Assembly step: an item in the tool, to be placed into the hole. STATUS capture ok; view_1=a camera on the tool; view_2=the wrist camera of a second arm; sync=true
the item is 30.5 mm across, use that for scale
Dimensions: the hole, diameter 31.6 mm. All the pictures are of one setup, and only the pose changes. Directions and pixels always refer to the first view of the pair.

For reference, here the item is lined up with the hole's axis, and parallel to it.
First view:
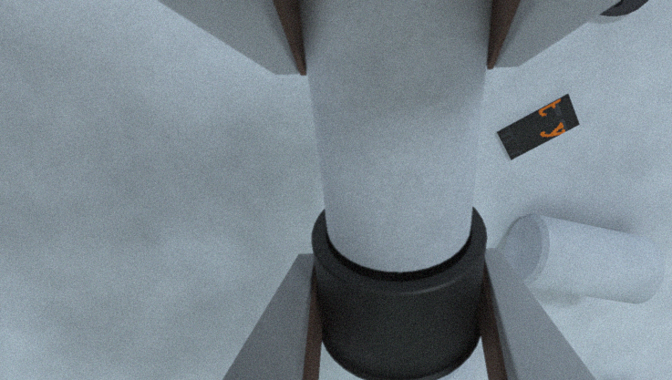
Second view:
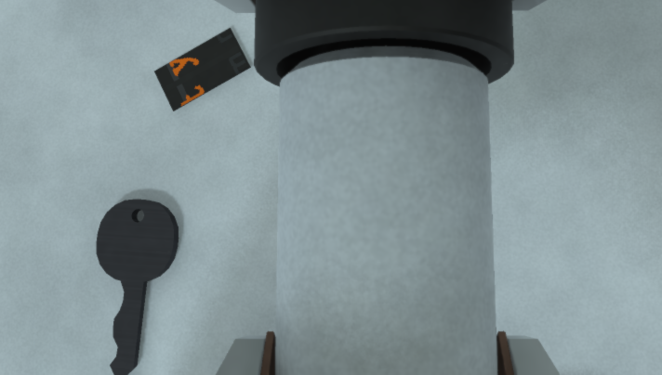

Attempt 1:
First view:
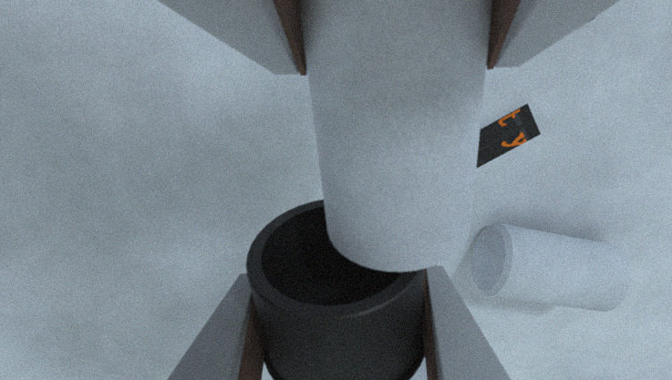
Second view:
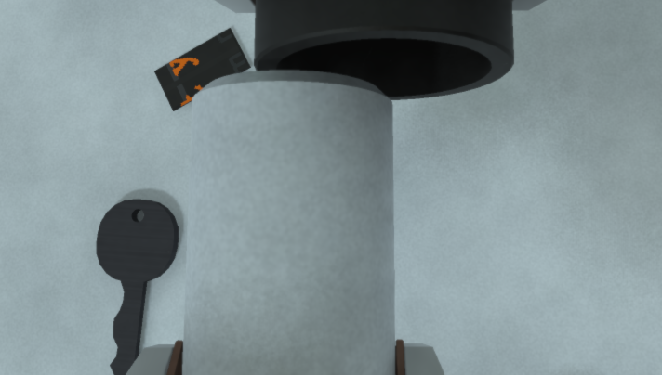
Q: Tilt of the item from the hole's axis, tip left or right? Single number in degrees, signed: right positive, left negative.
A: 0
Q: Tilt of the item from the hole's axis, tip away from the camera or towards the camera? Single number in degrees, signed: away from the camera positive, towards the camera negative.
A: 0
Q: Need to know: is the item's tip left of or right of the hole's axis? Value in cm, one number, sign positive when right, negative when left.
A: +1.38
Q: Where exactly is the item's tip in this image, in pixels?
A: (398, 228)
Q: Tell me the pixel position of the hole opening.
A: (335, 249)
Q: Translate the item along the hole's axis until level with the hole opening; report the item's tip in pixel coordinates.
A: (398, 235)
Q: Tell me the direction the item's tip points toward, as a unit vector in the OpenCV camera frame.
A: [0.03, 0.78, 0.63]

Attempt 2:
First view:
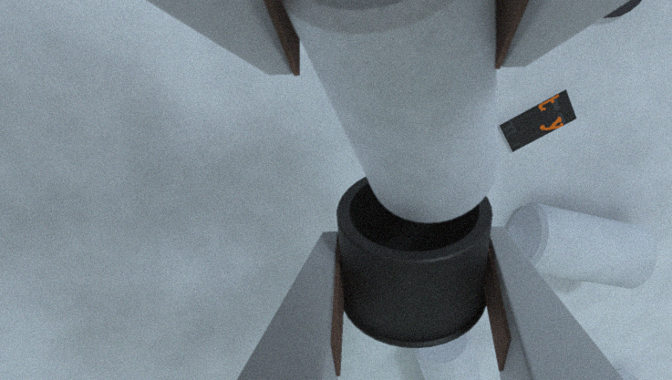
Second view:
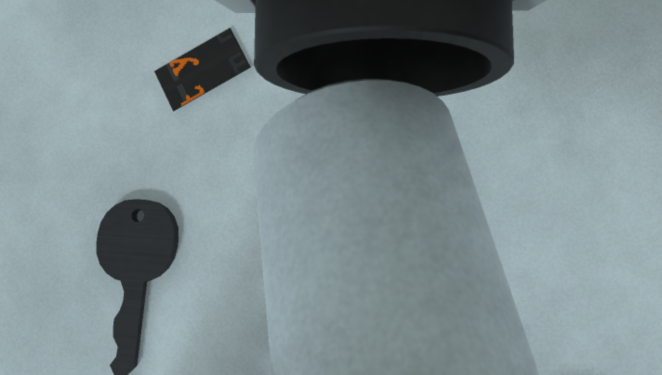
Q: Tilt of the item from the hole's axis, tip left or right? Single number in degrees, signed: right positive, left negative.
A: +8
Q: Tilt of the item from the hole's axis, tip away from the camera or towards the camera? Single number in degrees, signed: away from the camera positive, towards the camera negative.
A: +27
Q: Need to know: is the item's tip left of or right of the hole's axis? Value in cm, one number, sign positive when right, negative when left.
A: +0.44
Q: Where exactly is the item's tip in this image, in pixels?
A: (432, 167)
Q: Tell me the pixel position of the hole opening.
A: (413, 207)
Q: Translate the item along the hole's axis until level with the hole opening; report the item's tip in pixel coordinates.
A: (431, 197)
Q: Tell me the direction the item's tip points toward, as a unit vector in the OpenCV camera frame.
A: [0.20, 0.41, 0.89]
